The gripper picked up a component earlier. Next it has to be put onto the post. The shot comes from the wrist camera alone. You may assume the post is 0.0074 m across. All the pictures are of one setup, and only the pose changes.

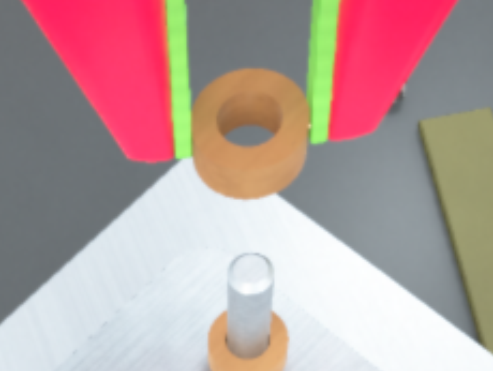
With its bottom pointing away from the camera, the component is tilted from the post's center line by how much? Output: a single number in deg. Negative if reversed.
3
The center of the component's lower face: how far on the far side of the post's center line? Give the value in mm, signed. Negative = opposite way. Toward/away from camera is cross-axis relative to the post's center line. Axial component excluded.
-1
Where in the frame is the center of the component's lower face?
(248,152)

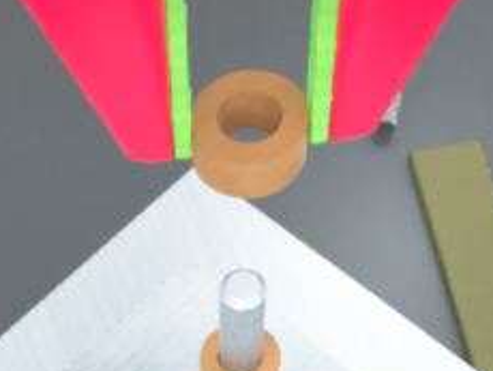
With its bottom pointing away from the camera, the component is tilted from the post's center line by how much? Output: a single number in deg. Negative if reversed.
0
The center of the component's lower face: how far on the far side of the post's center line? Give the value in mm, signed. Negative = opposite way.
0
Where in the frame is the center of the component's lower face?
(248,153)

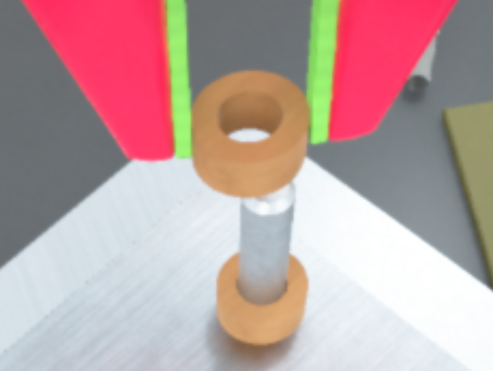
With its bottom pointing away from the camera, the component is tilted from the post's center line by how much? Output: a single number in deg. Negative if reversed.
-1
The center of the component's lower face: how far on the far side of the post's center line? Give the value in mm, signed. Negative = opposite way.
-1
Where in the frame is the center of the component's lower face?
(248,154)

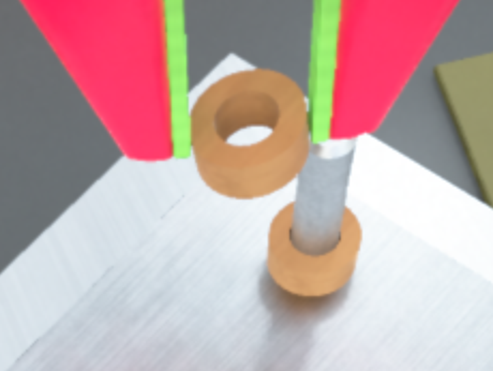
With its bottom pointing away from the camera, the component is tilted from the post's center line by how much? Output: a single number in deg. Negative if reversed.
3
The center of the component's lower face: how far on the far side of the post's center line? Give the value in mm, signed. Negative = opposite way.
-9
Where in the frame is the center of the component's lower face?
(252,152)

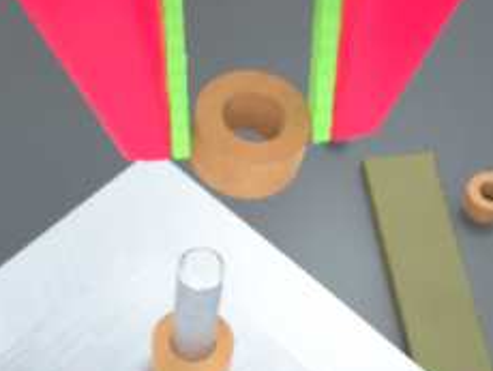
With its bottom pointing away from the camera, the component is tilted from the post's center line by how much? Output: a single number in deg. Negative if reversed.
-1
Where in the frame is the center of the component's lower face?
(243,154)

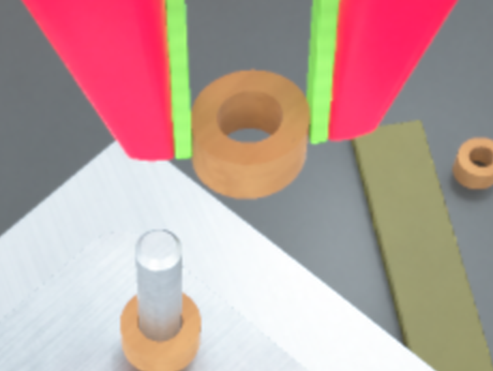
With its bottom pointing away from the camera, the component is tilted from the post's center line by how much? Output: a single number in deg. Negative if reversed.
-1
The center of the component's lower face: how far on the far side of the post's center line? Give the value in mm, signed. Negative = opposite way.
-3
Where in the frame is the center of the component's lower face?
(248,153)
